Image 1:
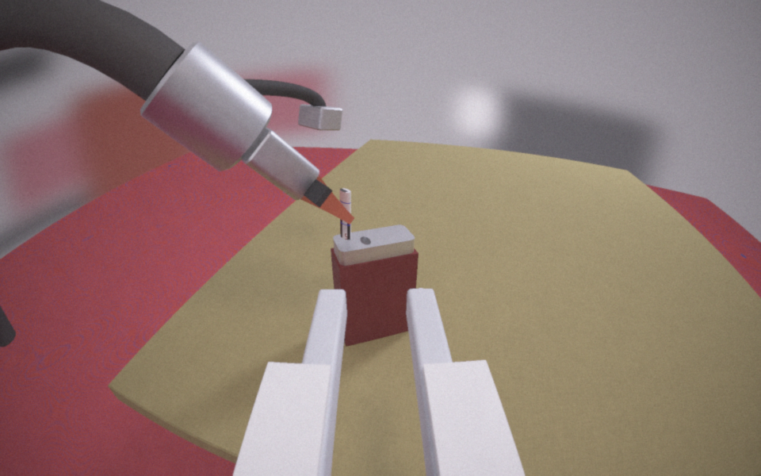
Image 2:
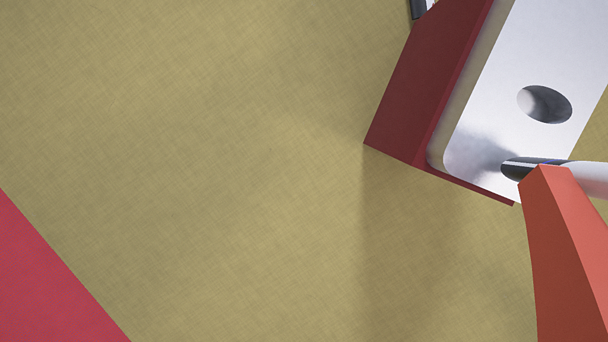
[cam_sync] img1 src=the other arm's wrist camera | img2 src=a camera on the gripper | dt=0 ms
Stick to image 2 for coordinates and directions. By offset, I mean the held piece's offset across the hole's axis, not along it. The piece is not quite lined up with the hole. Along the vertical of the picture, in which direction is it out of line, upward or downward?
Downward
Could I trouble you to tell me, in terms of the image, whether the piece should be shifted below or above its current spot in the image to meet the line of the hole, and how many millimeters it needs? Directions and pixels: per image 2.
Above, 19.6 mm
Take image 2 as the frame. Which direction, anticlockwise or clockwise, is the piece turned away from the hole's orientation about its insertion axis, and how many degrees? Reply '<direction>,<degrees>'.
anticlockwise,15.3
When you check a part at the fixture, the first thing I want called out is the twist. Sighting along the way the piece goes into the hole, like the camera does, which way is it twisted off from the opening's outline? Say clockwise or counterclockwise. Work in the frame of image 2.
counterclockwise
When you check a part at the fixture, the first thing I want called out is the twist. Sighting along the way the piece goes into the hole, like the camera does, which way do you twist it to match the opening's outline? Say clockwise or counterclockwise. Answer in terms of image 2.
clockwise
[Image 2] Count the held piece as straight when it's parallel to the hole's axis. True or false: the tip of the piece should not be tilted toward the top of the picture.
False
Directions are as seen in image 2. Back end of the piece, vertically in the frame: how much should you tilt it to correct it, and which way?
3.8°, down
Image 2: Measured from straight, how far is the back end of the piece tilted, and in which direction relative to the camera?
2.4°, toward the camera
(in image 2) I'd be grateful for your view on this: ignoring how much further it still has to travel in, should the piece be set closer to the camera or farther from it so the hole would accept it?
farther
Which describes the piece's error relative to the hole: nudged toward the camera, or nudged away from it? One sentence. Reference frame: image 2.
It's nudged toward the camera.
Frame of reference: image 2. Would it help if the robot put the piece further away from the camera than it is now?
Yes
